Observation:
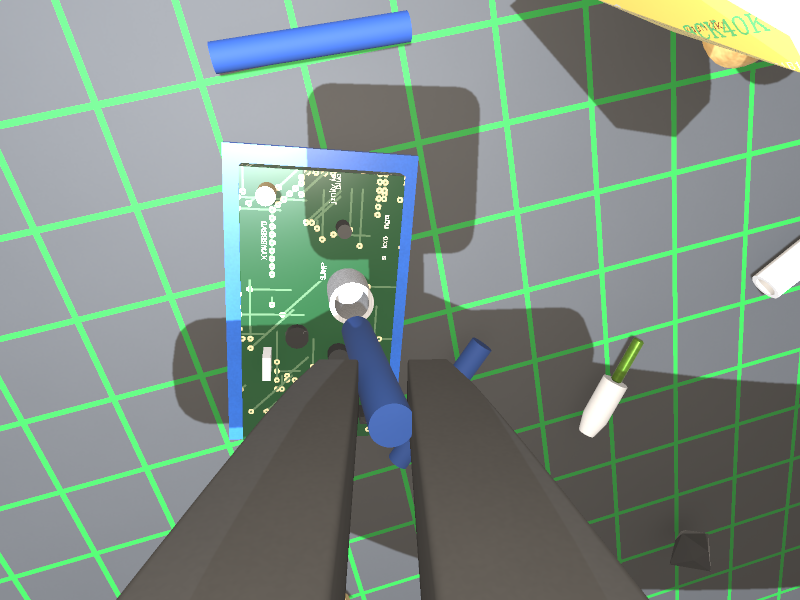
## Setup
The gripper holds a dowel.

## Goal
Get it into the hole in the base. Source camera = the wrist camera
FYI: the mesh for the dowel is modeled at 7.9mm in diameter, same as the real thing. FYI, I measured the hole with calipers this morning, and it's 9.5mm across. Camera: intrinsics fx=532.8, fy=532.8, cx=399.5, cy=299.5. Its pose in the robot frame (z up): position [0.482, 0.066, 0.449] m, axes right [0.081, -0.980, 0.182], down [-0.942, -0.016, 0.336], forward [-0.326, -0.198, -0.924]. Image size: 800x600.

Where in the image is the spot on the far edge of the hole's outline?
[356, 319]
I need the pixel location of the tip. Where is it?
[356, 330]
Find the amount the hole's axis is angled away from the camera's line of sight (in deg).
20.9°
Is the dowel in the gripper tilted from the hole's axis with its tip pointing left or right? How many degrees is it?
Left, 1.6°
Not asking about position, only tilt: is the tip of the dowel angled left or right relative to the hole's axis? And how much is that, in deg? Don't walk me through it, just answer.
Left, 1.6°
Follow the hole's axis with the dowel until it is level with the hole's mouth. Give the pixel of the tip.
[353, 316]
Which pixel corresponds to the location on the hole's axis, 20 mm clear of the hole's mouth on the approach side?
[360, 332]
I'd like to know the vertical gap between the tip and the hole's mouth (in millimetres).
9.9 mm
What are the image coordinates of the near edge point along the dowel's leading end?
[352, 316]
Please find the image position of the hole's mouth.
[351, 303]
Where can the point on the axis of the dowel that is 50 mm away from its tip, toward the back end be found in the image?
[389, 417]
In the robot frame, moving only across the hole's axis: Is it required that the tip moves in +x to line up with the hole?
Yes
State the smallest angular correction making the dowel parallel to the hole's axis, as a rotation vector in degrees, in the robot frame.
[0, -6, 0]
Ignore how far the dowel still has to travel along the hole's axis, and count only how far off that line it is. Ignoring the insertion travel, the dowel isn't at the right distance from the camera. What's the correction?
Bring it closer to the camera.
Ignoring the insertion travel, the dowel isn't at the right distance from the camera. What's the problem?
It's too far from the camera.
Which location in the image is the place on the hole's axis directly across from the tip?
[355, 317]
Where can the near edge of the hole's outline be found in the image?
[347, 288]
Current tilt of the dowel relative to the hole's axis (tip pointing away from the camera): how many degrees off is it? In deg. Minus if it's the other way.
5.6
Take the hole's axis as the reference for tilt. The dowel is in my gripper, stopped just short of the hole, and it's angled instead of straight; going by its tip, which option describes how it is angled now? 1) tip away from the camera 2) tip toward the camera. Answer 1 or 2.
1
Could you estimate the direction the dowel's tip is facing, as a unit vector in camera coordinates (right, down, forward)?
[-0.19, -0.24, 0.95]
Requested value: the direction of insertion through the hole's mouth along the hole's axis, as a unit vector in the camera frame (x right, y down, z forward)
[-0.18, -0.34, 0.92]
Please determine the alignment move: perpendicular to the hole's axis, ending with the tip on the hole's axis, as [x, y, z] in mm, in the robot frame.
[3.8, 0.5, 0.0]
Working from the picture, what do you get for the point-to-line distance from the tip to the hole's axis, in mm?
3.8 mm
